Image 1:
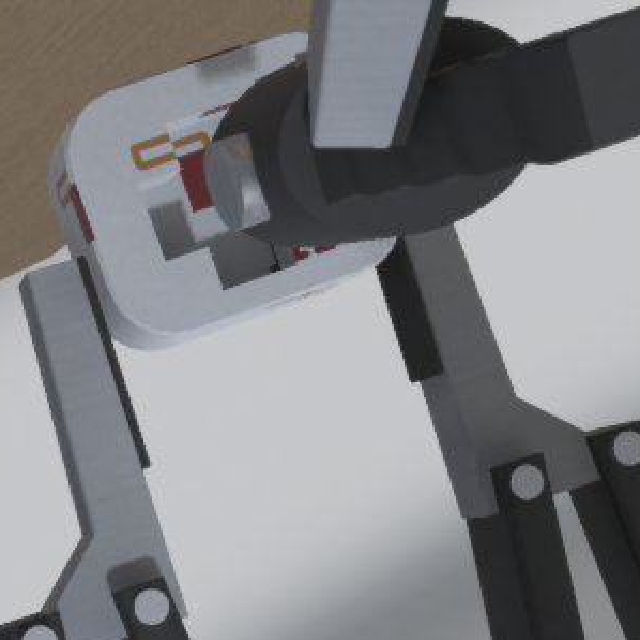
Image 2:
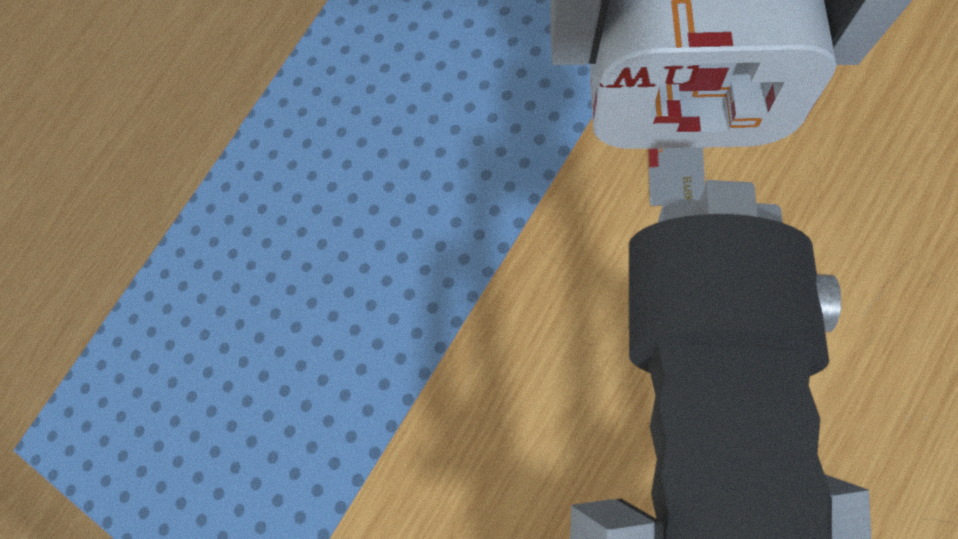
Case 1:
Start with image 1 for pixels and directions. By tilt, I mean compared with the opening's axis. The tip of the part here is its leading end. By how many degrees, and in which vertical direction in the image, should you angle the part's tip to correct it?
7° down
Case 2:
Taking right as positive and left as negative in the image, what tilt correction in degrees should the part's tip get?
7°
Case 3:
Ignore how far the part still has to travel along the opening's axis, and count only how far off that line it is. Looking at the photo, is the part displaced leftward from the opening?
No
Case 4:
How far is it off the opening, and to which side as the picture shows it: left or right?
2.8 mm to the right
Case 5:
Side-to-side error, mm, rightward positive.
2.8 mm
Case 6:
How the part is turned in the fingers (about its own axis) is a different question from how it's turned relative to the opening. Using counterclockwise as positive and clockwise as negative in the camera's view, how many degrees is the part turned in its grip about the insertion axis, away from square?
+19°
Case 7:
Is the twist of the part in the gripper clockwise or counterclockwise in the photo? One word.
counterclockwise
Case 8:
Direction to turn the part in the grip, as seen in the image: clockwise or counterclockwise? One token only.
clockwise
